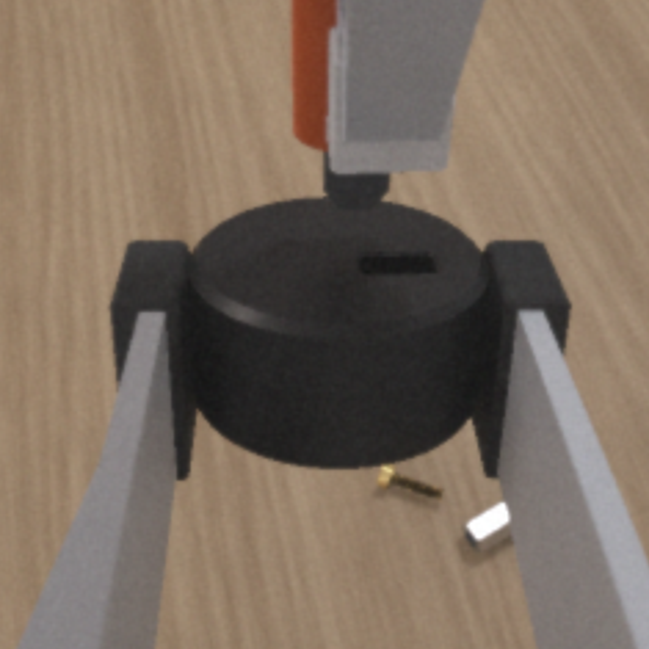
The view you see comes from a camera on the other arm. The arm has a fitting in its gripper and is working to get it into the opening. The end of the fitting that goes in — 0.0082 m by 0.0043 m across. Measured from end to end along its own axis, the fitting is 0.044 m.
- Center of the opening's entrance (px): (398, 262)
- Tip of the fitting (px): (354, 203)
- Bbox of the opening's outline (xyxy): [358, 252, 439, 273]
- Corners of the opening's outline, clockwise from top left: (358, 253), (431, 252), (439, 271), (362, 273)
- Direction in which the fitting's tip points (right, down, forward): [0.01, 0.67, 0.74]
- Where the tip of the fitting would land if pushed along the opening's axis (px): (353, 237)

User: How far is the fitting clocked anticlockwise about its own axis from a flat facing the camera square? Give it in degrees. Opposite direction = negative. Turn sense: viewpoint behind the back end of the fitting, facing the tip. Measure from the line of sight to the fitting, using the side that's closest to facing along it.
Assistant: 4

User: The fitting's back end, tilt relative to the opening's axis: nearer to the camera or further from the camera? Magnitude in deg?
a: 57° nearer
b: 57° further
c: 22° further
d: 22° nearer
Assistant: d

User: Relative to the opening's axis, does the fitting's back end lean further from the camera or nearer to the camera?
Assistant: Nearer

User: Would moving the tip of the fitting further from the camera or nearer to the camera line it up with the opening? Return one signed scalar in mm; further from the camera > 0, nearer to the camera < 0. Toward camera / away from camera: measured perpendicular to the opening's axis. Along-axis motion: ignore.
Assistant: -6.7

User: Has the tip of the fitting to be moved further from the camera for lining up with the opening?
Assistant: No

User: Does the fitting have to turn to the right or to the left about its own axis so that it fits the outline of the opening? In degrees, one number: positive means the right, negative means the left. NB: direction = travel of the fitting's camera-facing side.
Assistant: 3

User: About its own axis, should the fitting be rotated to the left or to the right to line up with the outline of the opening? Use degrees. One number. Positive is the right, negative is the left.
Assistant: 3
